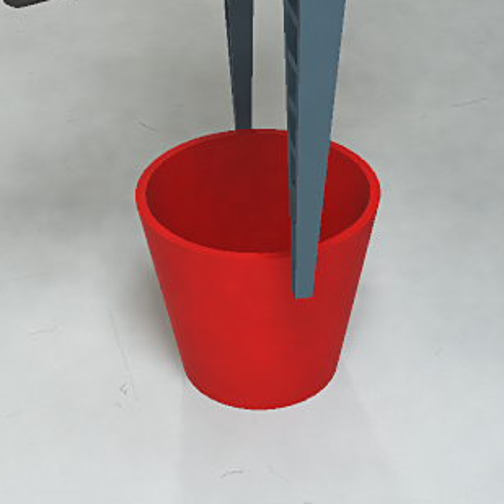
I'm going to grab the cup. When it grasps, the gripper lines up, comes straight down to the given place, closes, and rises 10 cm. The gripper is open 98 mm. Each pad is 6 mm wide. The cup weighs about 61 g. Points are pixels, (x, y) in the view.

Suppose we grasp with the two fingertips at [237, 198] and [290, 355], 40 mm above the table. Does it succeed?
Yes.
